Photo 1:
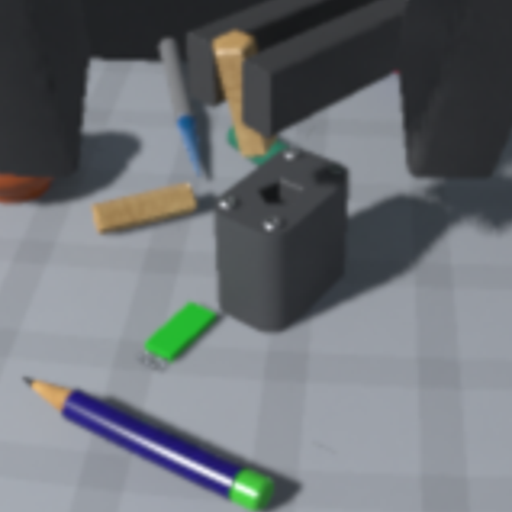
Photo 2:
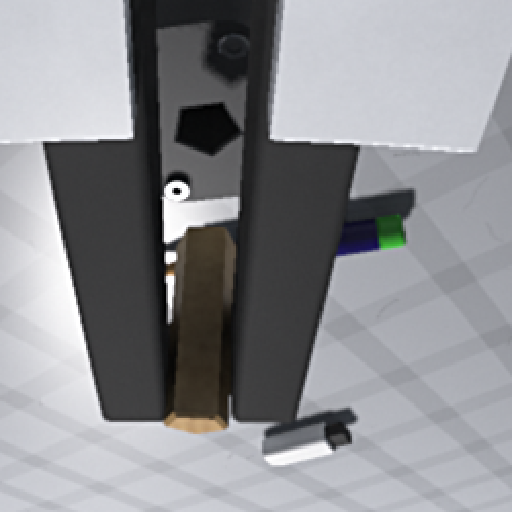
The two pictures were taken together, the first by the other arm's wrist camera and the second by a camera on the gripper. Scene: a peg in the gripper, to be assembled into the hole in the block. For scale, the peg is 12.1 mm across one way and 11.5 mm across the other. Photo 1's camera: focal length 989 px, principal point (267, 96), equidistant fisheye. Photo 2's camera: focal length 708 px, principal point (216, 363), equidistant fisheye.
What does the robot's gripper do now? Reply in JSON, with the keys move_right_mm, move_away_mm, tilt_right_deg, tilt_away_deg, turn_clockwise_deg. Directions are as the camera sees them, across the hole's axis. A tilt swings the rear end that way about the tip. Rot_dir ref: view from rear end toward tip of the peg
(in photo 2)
{"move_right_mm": -0.1, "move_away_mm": -10.1, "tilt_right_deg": 3, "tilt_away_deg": -11, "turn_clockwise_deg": -10}

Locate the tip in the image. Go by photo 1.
(256, 146)

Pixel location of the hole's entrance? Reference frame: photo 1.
(279, 192)

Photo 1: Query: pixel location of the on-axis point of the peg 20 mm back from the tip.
(244, 93)

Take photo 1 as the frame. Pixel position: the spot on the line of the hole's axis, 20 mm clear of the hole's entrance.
(280, 140)

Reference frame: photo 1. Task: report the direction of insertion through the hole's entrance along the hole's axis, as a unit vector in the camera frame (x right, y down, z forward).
[0.01, 0.87, 0.50]

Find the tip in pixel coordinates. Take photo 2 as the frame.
(207, 238)

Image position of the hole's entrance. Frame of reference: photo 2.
(206, 128)

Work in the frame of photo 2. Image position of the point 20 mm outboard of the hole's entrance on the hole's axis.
(206, 193)

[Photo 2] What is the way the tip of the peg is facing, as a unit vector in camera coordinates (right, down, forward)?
[0.05, -0.93, 0.37]

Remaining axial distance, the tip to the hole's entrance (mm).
22.5 mm

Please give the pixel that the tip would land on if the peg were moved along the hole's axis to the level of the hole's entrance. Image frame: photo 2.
(207, 164)

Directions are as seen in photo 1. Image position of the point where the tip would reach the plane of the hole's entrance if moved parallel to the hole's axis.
(257, 205)

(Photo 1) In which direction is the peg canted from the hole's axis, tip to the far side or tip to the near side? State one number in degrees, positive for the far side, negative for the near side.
5

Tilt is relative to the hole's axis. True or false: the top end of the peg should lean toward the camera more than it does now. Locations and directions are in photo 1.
False
